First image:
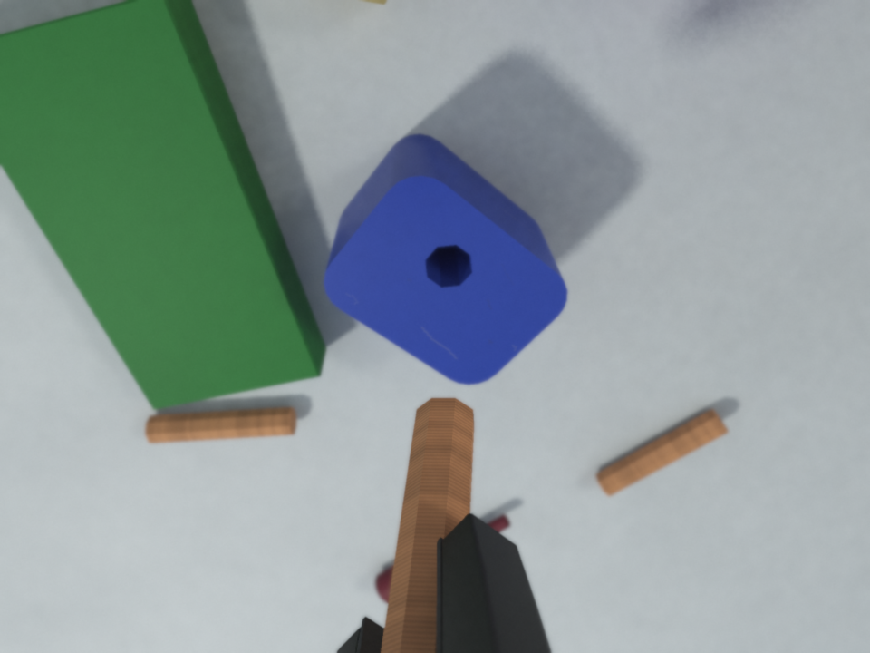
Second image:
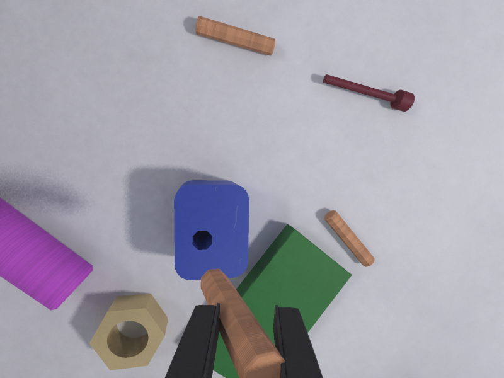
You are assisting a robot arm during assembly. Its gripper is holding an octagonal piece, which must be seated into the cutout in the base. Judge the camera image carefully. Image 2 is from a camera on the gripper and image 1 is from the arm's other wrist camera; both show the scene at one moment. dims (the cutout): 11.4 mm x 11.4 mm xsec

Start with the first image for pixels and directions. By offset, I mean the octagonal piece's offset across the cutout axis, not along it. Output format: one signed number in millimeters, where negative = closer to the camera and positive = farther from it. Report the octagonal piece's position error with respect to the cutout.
1.6
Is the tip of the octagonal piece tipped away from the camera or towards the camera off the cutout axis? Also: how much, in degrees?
7 deg towards
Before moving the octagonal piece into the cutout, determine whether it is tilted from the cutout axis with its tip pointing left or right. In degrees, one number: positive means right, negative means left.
7
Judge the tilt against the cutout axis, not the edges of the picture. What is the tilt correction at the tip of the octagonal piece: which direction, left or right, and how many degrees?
Left, 7°
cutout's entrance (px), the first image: (448, 266)
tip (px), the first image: (445, 415)
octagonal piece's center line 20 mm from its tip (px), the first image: (436, 517)
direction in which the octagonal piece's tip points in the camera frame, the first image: [0.09, -0.64, 0.76]
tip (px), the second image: (213, 281)
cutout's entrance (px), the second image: (202, 240)
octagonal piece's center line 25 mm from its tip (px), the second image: (231, 313)
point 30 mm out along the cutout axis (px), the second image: (203, 257)
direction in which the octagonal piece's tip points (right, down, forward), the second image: [-0.35, -0.10, 0.93]
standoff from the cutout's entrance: 53.8 mm
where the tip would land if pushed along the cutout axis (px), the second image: (208, 242)
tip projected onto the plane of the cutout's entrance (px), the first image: (435, 273)
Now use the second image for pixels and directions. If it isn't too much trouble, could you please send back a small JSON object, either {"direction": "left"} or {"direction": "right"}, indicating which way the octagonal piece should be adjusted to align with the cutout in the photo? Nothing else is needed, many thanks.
{"direction": "left"}
